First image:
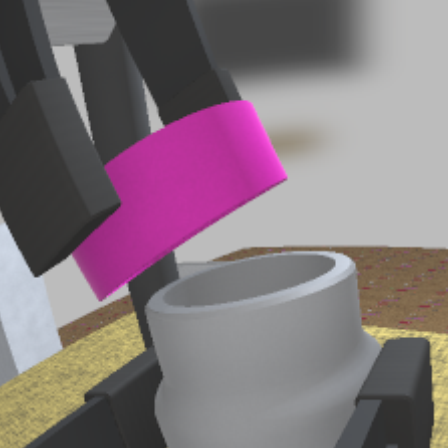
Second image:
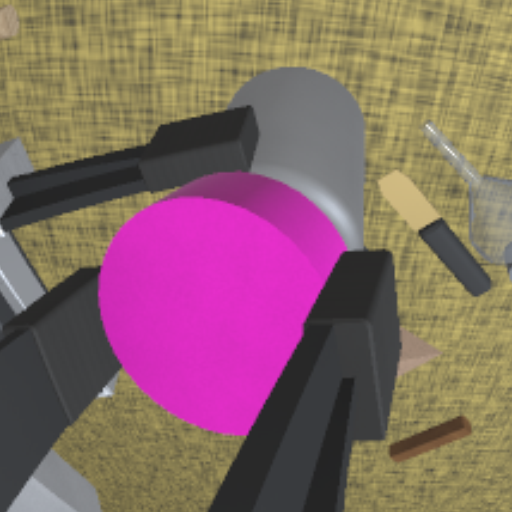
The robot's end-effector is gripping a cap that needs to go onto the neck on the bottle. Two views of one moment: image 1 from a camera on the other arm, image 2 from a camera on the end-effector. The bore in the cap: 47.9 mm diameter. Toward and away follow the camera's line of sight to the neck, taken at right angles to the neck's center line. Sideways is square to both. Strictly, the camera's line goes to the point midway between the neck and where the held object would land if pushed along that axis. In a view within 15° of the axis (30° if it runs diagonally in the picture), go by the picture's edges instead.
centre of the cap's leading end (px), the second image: [244, 285]
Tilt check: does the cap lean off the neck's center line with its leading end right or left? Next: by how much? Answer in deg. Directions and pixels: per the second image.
right, 14 degrees
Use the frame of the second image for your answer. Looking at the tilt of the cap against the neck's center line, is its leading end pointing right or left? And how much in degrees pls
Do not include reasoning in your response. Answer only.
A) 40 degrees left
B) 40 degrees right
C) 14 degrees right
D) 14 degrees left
C
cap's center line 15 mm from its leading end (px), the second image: [218, 317]
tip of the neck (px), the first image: [248, 275]
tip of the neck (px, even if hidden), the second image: [254, 306]
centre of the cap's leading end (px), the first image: [191, 236]
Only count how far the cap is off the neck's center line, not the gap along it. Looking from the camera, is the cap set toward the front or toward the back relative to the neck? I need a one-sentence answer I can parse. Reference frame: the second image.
It is set toward the front.
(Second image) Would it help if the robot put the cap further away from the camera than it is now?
Yes
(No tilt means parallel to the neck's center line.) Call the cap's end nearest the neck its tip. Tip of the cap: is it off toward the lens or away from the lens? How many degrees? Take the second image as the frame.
Away from the lens, 15°
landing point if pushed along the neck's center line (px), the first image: [198, 276]
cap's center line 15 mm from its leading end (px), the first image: [162, 180]
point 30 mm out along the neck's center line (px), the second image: [237, 405]
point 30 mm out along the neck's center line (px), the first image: [231, 134]
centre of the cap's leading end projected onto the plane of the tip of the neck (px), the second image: [251, 257]
